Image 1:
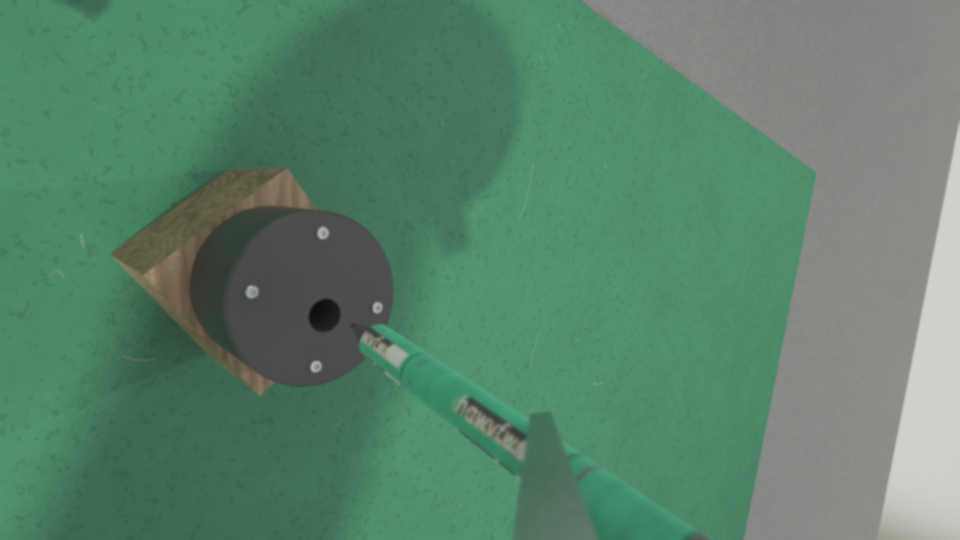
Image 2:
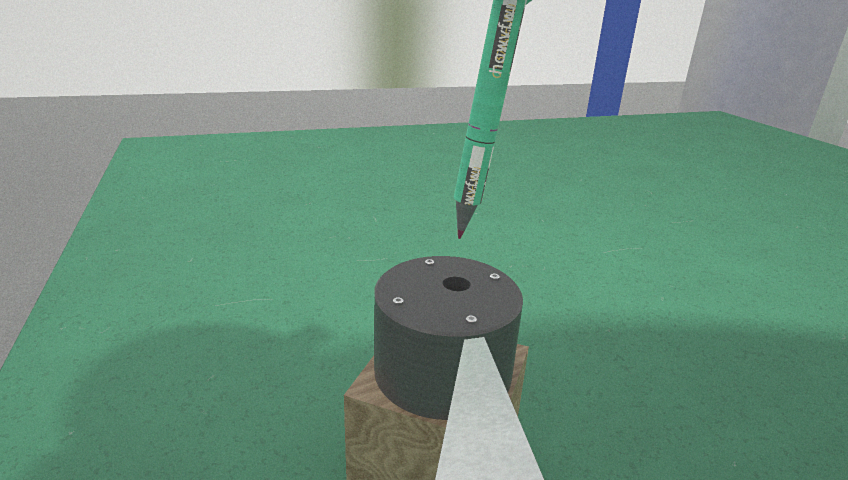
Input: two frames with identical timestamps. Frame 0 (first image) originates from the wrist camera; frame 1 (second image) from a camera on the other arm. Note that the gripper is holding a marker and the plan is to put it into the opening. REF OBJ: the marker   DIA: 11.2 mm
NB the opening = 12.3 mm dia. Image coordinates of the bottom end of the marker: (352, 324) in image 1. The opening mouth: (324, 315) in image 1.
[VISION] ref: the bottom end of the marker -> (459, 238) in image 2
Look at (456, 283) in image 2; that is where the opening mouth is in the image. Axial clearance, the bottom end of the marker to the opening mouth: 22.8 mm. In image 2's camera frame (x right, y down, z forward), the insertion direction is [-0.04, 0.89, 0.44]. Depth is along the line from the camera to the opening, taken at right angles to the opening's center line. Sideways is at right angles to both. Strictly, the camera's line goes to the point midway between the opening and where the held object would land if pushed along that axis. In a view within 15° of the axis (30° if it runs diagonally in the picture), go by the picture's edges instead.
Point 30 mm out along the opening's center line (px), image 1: (366, 332)
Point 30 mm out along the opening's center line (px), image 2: (461, 220)
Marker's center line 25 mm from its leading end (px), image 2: (471, 181)
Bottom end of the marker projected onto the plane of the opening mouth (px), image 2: (455, 285)
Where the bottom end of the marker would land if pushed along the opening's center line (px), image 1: (321, 312)

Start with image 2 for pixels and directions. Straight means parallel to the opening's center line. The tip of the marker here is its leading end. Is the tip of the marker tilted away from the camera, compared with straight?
No

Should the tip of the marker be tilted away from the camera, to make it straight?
Yes

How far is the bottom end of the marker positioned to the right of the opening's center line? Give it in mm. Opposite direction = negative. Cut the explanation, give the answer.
-0.4

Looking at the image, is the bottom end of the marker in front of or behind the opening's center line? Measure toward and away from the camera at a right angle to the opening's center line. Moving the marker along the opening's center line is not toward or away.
In front

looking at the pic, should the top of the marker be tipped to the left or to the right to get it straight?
left

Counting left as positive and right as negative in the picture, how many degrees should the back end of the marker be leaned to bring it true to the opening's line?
7°
